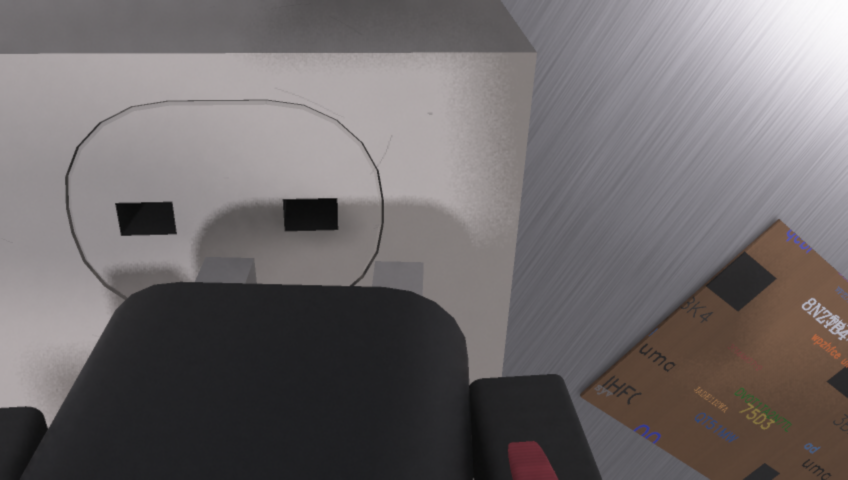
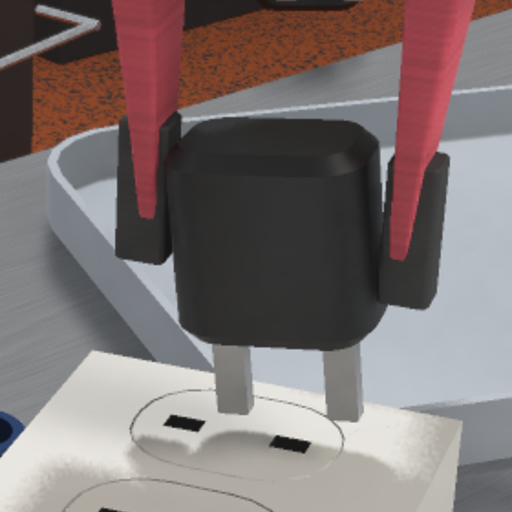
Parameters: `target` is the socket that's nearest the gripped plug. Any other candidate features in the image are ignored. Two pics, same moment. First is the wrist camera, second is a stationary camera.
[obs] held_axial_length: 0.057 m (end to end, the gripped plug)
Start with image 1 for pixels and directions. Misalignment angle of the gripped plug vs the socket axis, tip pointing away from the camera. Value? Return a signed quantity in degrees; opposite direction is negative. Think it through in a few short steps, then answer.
Tip at (315, 270)
30 mm back along its center line: (277, 435)
If it were straight, that would be at (316, 433)
The difference has a component of 4.8 px farther from the camera
At about 7.34 px/mm, that's 4.8 / 7.34 = 0.7 mm
Its rear end leans asin(0.7 / 30) = 1° that way, so its tip points closer to the camera
Final answer: -1

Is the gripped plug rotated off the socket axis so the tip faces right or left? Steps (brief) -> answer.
Tip at (315, 270)
30 mm back along its center line: (277, 435)
If it were straight, that would be at (316, 433)
The difference has a component of 38.4 px left
At about 10.01 px/mm, that's 38.4 / 10.01 = 3.8 mm
Its rear end leans asin(3.8 / 30) = 7° that way, so its tip points right
Final answer: Right

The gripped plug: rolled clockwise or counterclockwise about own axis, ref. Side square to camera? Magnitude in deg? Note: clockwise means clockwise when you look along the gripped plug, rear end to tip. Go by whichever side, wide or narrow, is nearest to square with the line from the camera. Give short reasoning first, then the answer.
Across its tip, its midline runs from (208, 267) to (423, 273)
Square to the camera, that would run from (208, 246) to (419, 293)
So it's rolled about 14° counterclockwise
Final answer: Counterclockwise, 14 degrees

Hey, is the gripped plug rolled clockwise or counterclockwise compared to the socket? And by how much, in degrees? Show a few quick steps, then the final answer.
Across its tip, its midline runs from (208, 267) to (423, 273)
Matched to the socket, that would run from (208, 266) to (423, 274)
So it's rolled about 1° counterclockwise
Final answer: Counterclockwise, 1 degree
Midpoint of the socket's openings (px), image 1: (229, 216)
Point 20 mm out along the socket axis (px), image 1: (214, 302)
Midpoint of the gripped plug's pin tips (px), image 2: (290, 414)
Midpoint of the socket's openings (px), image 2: (237, 433)
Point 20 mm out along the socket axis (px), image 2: (242, 343)
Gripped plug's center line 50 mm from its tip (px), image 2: (273, 172)
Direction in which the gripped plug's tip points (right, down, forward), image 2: [0.09, 0.89, 0.44]
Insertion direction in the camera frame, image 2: [-0.04, 0.88, 0.47]
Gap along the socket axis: 8.5 mm
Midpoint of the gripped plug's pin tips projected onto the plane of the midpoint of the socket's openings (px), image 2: (287, 452)
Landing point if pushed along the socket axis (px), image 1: (315, 236)
